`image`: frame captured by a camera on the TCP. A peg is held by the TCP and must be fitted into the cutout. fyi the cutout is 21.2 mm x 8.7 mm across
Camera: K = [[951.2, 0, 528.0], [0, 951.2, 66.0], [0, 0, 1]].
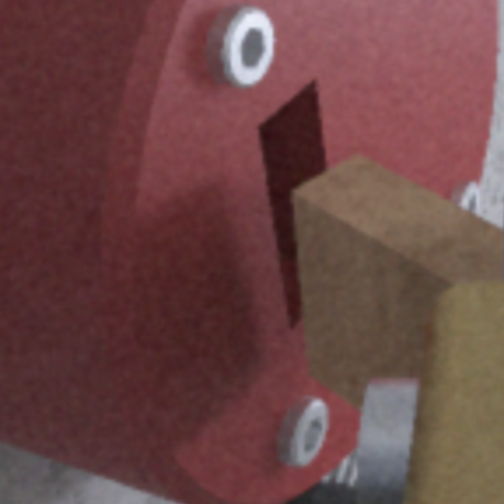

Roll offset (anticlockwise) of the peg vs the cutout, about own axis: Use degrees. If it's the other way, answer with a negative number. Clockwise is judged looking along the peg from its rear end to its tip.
-0.6

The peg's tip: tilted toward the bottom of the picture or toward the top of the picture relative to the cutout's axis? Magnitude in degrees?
13.7° up

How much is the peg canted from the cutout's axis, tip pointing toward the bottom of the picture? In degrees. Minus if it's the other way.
-13.7

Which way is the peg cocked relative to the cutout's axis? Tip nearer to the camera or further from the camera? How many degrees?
11.2° further
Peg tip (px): (332, 267)
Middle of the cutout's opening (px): (302, 206)
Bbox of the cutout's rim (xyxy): [257, 77, 339, 332]
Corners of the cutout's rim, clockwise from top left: (257, 126), (316, 77), (339, 271), (290, 332)
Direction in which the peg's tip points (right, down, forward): [-0.80, -0.32, 0.52]
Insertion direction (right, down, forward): [-0.94, -0.15, 0.30]
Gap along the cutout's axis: 0.0047 m
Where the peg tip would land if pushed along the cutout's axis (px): (284, 255)
